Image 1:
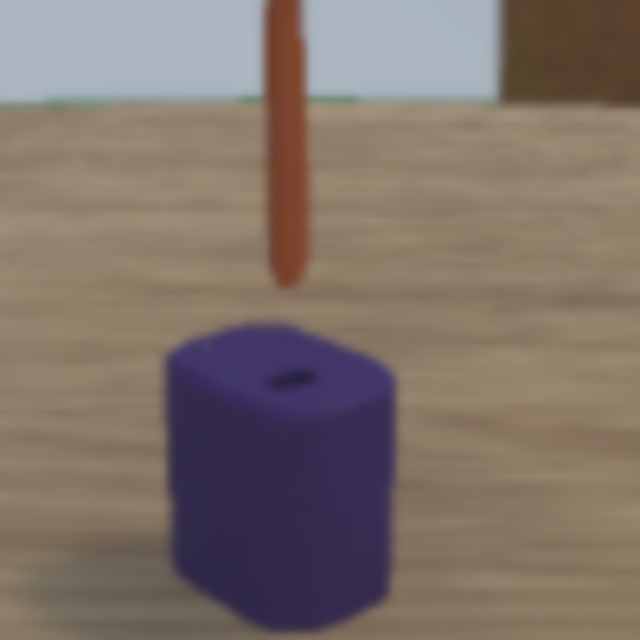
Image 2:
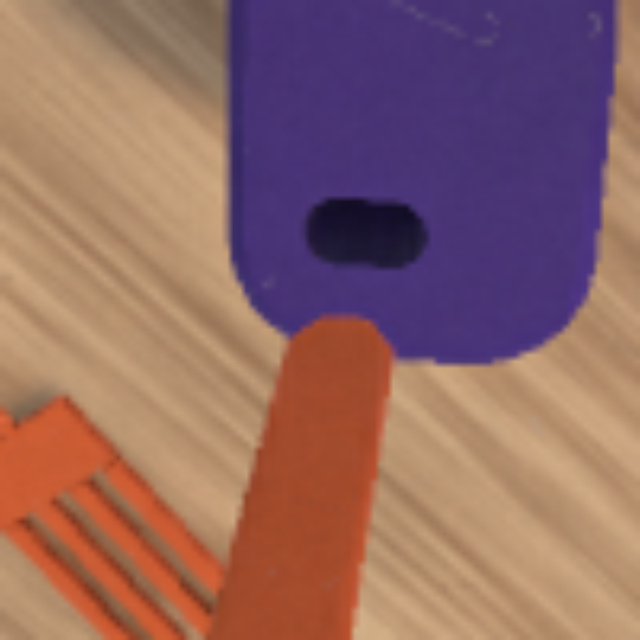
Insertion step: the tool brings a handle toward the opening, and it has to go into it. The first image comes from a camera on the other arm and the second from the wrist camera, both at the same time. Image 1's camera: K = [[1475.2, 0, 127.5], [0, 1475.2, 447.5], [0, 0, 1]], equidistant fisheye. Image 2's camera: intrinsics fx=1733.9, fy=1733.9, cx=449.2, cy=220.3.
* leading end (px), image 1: (289, 284)
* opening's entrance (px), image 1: (290, 379)
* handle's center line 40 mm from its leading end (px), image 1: (284, 56)
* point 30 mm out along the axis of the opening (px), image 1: (288, 216)
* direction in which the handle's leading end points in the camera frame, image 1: [0.05, 0.91, 0.42]
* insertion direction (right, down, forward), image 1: [0.05, 0.91, 0.42]
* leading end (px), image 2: (344, 330)
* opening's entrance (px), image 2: (365, 233)
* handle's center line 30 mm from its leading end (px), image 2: (295, 563)
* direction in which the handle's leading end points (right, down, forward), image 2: [0.05, -0.42, 0.91]
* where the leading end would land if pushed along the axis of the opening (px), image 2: (365, 233)
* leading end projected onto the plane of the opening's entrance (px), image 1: (290, 379)
